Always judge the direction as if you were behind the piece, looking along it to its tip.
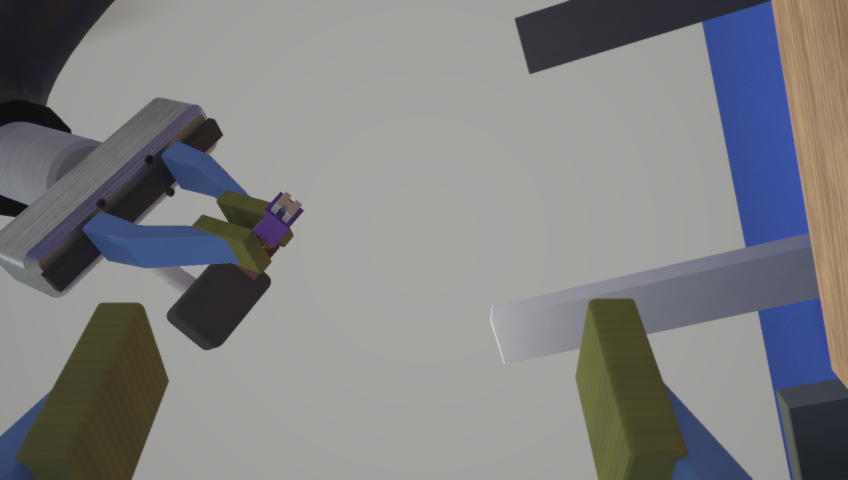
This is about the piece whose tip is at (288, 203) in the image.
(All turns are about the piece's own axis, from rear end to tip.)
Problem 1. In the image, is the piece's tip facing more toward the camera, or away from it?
toward
